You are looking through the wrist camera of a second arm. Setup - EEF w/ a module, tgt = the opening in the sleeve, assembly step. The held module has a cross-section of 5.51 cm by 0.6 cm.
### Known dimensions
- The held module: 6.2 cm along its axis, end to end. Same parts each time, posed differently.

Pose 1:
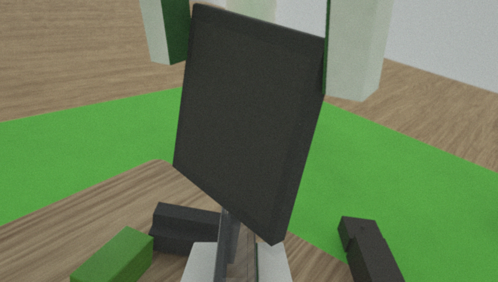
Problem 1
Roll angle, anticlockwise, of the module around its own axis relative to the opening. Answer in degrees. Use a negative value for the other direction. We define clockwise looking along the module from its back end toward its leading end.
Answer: 43.2
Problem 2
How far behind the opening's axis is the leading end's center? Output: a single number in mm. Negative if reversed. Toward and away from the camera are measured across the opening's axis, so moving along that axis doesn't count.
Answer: 4
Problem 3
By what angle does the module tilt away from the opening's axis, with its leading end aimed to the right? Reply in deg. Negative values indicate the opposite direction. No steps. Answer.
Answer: -11.3

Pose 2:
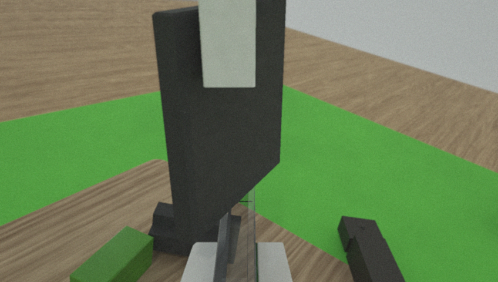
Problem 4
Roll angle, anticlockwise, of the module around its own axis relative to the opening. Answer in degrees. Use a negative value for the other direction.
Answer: -30.3
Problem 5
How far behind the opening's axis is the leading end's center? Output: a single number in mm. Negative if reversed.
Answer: 0
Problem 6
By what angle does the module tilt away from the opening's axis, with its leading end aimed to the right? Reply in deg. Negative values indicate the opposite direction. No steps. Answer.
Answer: 0.0

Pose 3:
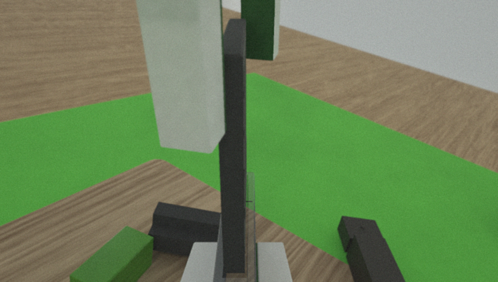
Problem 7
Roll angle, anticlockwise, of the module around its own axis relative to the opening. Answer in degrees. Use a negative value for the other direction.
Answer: 0.0
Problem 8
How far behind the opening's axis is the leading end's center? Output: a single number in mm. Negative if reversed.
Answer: 0
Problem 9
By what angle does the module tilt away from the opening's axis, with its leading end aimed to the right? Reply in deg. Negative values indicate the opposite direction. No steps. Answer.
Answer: 0.0

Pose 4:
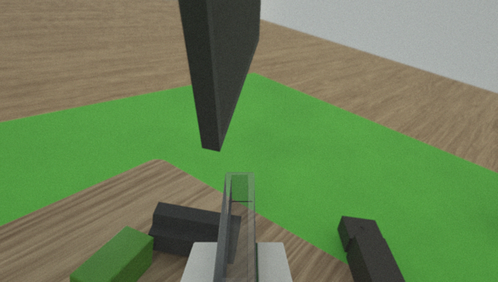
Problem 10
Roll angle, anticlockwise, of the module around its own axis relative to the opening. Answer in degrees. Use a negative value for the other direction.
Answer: -13.6
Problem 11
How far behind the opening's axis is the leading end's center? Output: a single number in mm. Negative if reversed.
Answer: 23

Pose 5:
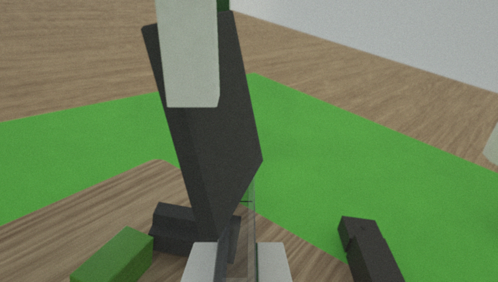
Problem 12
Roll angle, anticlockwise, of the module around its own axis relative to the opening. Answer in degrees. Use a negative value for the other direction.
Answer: -15.2
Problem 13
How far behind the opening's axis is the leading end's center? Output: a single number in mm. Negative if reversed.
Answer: 7
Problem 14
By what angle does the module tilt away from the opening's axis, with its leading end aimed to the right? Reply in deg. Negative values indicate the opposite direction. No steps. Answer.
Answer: 11.0

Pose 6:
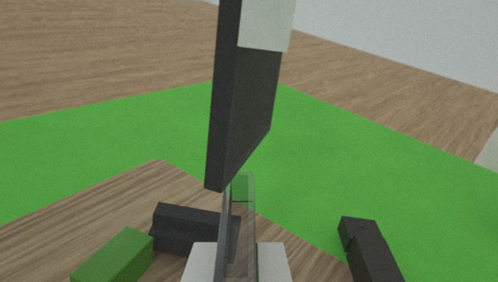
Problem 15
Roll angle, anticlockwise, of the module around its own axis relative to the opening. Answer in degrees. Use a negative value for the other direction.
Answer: -18.5
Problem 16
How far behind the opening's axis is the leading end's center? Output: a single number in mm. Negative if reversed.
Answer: 15
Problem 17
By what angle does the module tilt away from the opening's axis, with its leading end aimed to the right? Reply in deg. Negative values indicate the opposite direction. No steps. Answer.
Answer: -7.1

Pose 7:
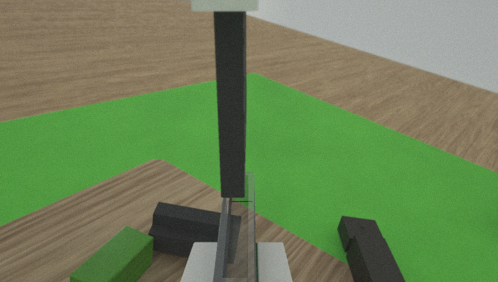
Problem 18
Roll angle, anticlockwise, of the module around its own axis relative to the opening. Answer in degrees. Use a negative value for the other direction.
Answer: 0.0
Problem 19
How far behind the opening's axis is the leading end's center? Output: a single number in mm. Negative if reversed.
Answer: 0
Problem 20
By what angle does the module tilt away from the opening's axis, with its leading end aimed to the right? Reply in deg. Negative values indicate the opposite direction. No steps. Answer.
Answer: 0.0
